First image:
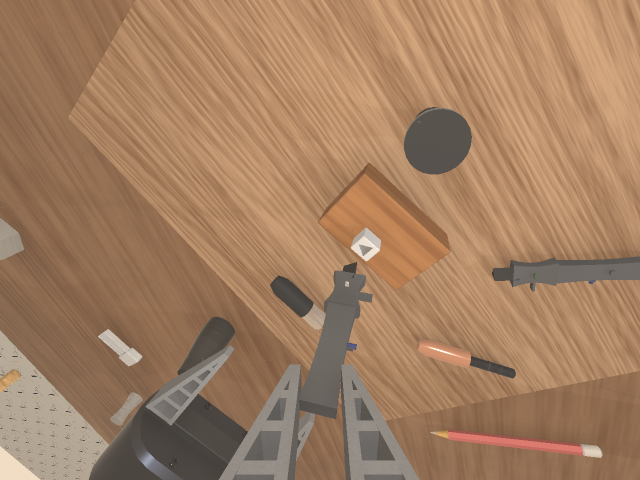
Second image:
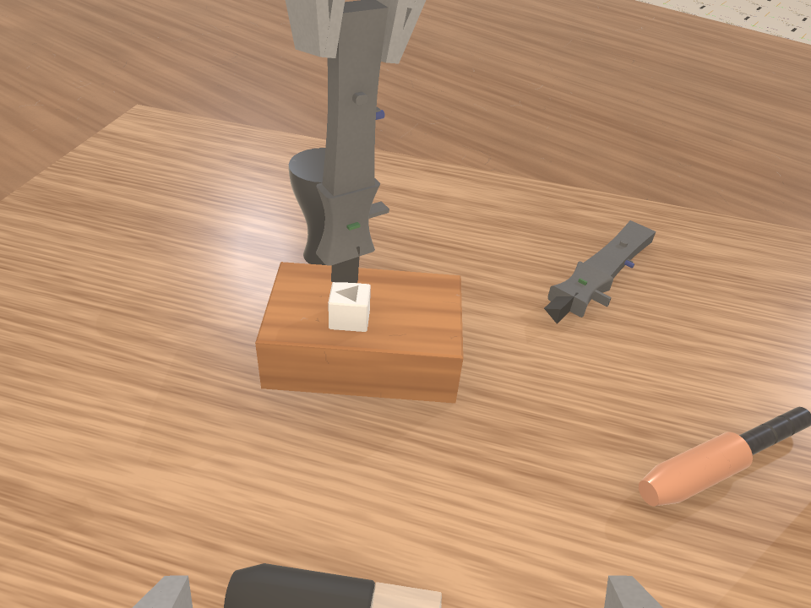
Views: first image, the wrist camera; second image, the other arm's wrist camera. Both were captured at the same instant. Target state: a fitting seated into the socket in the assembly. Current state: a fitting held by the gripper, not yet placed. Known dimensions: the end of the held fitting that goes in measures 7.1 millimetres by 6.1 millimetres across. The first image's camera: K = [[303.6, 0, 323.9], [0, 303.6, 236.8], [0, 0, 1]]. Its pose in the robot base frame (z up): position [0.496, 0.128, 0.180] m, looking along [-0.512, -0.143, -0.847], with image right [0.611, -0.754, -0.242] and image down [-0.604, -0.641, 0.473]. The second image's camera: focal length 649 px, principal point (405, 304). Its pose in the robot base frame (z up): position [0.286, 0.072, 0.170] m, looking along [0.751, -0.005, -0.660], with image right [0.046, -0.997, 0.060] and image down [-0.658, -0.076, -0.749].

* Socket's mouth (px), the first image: (364, 249)
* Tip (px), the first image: (352, 266)
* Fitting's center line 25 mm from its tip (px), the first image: (343, 302)
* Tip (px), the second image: (344, 277)
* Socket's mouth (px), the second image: (349, 293)
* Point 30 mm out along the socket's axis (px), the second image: (350, 203)
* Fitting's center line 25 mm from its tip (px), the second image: (348, 199)
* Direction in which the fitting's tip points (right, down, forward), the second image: [-0.10, 0.74, 0.67]
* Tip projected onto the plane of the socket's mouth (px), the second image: (344, 306)
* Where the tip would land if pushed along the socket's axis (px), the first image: (355, 255)

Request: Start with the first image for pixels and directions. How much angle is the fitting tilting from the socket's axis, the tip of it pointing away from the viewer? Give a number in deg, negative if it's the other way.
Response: -2

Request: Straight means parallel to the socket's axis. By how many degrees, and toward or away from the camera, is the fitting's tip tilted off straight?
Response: 2 degrees, toward the camera.

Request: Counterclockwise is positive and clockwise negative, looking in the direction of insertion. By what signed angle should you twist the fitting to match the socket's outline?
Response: -36°

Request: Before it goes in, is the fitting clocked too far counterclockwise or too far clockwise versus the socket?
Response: counterclockwise

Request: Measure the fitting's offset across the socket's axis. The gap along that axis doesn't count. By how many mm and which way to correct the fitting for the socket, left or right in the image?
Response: 3.7 mm right

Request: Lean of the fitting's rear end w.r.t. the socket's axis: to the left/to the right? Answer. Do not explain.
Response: Right

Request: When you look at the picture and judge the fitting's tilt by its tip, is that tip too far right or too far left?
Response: The tip is too far left.

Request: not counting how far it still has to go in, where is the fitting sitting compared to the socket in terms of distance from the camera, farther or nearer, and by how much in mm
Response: farther, 4.9 mm

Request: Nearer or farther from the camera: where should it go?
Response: nearer

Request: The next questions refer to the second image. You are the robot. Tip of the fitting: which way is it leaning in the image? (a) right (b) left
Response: b
